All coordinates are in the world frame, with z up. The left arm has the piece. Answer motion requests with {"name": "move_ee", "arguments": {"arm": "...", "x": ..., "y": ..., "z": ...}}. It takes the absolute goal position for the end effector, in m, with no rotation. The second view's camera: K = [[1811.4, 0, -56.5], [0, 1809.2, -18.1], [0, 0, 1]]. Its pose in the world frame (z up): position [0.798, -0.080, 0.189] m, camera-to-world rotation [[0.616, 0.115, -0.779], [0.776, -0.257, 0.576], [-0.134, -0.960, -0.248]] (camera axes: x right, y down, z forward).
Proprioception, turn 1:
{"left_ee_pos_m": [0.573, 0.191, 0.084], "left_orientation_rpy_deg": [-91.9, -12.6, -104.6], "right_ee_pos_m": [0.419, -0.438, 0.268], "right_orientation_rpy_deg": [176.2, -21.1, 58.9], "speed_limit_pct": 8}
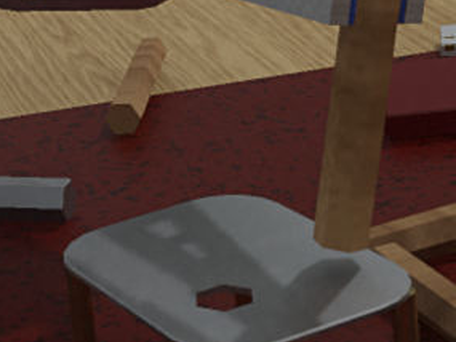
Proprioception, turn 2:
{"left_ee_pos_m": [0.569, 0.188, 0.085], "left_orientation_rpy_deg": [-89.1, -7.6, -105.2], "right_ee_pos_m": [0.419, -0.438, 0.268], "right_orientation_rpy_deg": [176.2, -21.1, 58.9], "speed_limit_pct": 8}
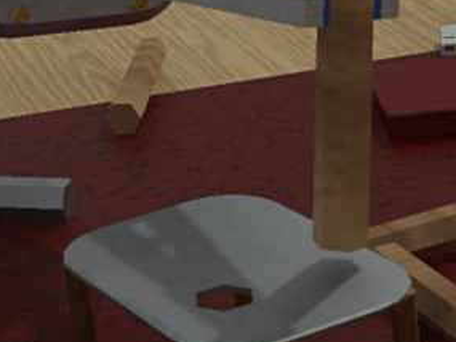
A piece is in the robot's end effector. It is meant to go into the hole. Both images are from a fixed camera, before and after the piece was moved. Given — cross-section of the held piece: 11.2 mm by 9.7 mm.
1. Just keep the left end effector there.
{"name": "move_ee", "arguments": {"arm": "left", "x": 0.569, "y": 0.188, "z": 0.085}}
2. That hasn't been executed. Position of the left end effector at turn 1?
[0.573, 0.191, 0.084]
